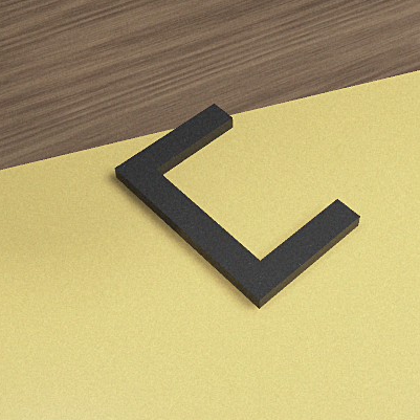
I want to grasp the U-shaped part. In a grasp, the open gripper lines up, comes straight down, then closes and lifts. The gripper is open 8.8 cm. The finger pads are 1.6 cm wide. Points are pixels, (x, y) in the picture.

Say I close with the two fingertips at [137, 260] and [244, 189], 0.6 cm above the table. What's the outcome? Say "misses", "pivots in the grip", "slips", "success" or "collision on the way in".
success
